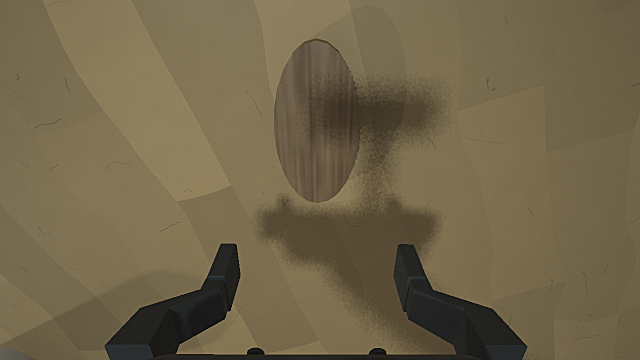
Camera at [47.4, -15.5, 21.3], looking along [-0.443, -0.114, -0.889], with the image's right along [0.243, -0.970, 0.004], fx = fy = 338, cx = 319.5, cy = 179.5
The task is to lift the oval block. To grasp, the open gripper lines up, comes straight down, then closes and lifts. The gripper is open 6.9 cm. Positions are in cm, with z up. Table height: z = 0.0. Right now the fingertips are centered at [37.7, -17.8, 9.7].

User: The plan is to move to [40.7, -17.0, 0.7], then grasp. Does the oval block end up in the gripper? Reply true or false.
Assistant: true
